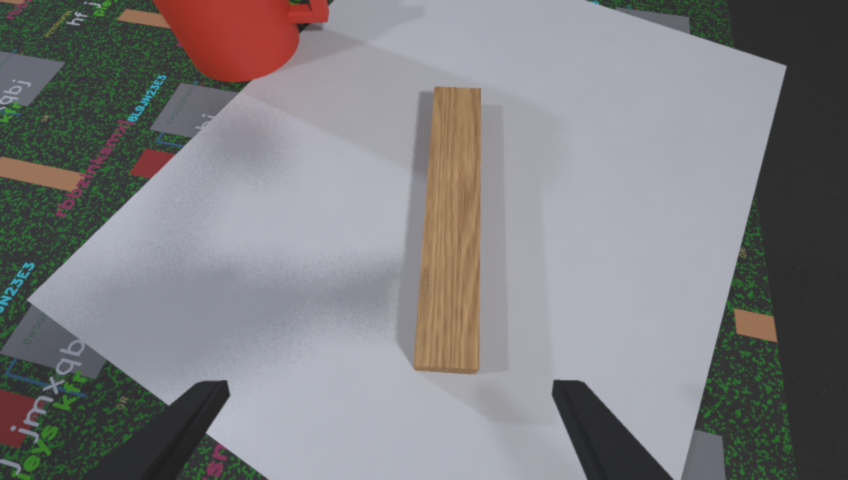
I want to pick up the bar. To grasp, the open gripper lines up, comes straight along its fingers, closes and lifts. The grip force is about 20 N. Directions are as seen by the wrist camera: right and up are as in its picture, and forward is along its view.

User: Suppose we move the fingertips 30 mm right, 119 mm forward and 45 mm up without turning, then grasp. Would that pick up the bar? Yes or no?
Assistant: Yes
